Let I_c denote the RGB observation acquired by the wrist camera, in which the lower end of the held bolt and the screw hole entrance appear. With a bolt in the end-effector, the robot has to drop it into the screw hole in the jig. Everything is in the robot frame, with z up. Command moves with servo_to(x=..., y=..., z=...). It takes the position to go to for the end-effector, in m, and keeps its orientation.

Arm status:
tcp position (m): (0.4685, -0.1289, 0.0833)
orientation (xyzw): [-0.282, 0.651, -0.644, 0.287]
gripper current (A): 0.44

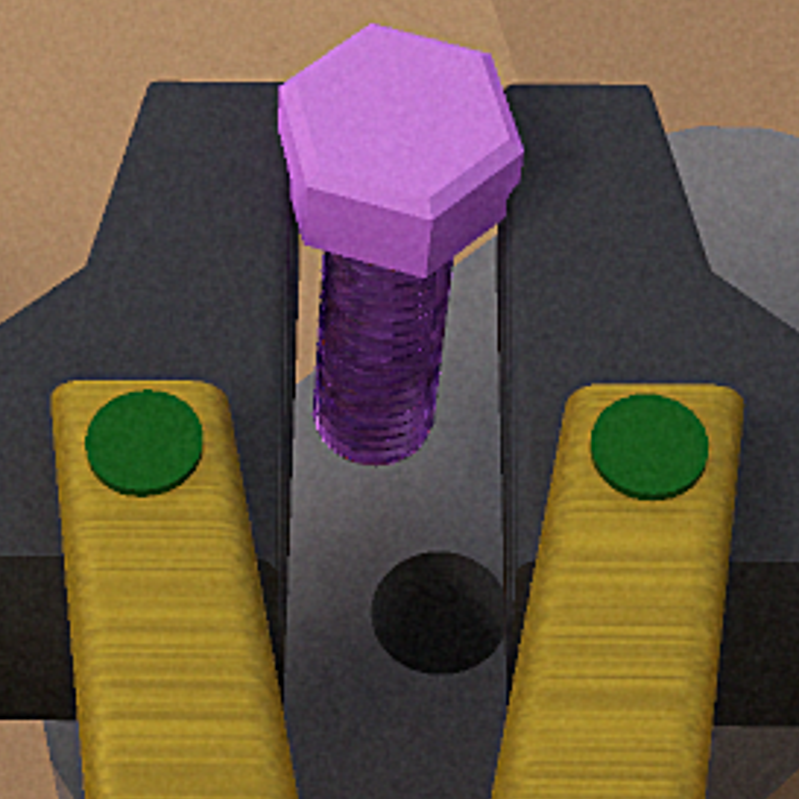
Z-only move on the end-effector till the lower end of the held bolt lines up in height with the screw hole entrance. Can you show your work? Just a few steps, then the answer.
Now at (0.4685, -0.1289, 0.0833)
Move by (0.0000, 0.0000, -0.0054)
x: 0.4685 + 0.0000 = 0.4685
y: -0.1289 + 0.0000 = -0.1289
z: 0.0833 - 0.0054 = 0.0779
Answer: servo_to(x=0.4685, y=-0.1289, z=0.0779)
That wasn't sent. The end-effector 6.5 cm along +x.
servo_to(x=0.5335, y=-0.1289, z=0.0833)
